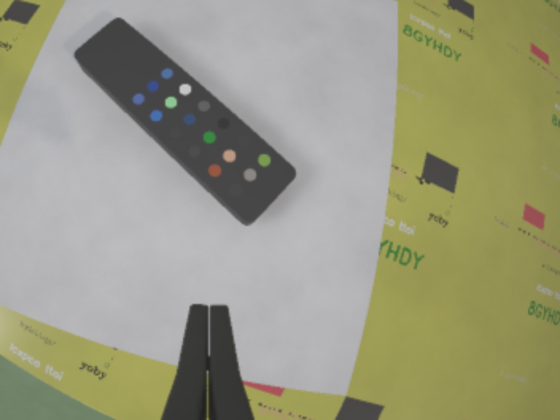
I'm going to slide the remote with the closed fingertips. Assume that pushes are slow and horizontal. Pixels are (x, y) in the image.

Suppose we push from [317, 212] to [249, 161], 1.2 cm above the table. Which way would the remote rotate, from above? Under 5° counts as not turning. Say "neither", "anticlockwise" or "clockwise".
neither
